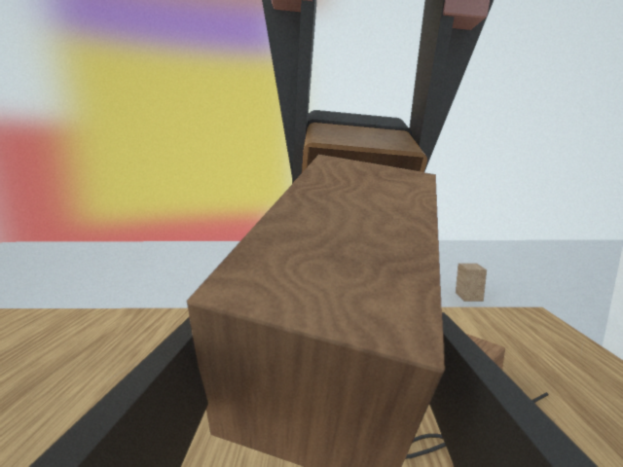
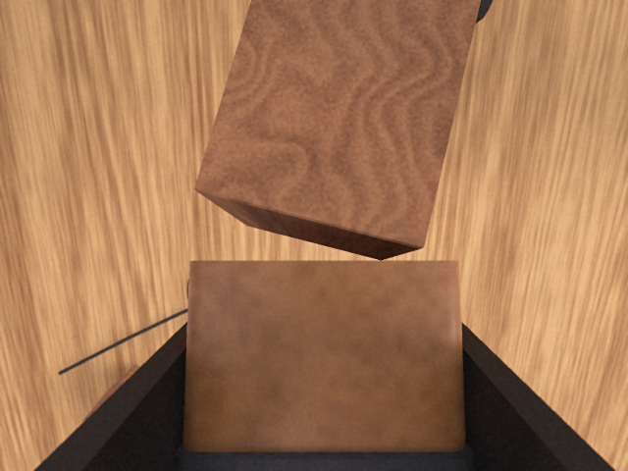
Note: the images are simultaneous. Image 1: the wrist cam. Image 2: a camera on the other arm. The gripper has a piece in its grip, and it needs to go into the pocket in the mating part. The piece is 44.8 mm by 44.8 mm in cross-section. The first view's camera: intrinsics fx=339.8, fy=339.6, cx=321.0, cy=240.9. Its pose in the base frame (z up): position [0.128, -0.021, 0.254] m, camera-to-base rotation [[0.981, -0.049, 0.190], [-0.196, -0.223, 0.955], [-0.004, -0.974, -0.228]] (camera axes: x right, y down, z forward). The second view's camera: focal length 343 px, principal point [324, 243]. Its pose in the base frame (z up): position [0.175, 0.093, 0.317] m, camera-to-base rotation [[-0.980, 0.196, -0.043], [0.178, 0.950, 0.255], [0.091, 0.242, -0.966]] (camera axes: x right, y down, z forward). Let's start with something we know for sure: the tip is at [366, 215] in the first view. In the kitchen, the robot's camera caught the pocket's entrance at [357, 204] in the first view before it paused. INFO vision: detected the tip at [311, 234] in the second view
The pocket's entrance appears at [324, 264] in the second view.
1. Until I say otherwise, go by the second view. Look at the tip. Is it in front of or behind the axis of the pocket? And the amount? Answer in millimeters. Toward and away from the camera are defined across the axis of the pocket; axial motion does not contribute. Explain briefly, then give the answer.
The second view: tip at [311, 234], pocket at [324, 264]
The first view: tip at [366, 215], pocket at [357, 204]
Let g be the gap along the axis, d the offset away from the second view's camera, and s the offset to the right in the second view
s ≈ -3.2 mm
In the second view it looks 7.7 mm out along the axis: 1.0 g - 0.03 d = 7.7
In the first view it looks 5.2 mm out along the axis: 0.45 g + 0.86 d - 0.25 s = 5.2
Solving: g = 7.7 mm, d = 1.1 mm
Final answer: Behind, 1.1 mm
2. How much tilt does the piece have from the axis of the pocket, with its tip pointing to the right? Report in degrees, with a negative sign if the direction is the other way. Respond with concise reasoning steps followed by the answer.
Tip at [311, 234]
50 mm back along its center line: [358, 55]
If it were straight, that would be at [312, 48]
The difference has a component of 46.8 px to the right
At about 3.74 px/mm, that's 46.8 / 3.74 = 12.5 mm
Its rear end leans asin(12.5 / 50) = 14° that way, so its tip points to the left
Final answer: -14
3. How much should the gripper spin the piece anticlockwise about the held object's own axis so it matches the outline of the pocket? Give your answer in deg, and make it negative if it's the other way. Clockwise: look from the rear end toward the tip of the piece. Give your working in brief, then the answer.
Across its tip, its midline runs from [226, 212] to [397, 256]
Matched to the pocket, that would run from [226, 212] to [397, 256]
So it's rolled about 0°
Final answer: 0
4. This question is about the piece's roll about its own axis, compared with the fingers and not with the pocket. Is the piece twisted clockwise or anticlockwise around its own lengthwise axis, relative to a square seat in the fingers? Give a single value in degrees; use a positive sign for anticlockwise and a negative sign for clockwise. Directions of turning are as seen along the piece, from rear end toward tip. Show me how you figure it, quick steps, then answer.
Across its tip, its midline runs from [226, 212] to [397, 256]
Square in the fingers, that would run from [224, 211] to [395, 256]
So it's rolled about 4° clockwise
Final answer: -4
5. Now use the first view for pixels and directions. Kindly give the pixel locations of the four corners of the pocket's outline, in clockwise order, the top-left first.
[308, 146], [423, 157], [399, 252], [301, 244]
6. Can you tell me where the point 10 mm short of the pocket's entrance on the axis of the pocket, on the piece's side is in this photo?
[359, 215]
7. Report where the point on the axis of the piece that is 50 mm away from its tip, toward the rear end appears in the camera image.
[340, 290]
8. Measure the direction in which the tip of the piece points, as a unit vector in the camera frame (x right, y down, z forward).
[0.26, -0.51, 0.82]
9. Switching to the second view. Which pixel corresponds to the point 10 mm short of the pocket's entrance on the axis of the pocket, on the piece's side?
[324, 225]
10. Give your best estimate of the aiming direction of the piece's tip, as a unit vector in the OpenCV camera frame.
[-0.25, 0.96, -0.10]
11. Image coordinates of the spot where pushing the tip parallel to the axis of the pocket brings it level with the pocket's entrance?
[311, 265]
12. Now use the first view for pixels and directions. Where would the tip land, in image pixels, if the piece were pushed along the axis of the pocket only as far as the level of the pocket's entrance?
[364, 207]
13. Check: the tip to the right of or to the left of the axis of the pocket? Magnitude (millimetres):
Right, 2.8 mm
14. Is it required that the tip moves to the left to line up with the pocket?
Yes
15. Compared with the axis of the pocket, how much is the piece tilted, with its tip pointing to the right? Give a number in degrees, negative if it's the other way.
+14
